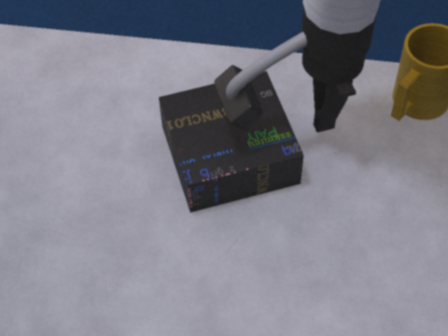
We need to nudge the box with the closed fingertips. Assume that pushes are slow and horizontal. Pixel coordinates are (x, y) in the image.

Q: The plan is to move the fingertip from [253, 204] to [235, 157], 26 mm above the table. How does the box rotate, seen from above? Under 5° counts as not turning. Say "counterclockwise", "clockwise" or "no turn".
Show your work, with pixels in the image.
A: In the image, it goes mostly up.
The center of mass is at [229, 140].
The push's line passes through the center of mass.
Pushing up, through the center of mass, slides it with almost no turn.
Answer: no turn
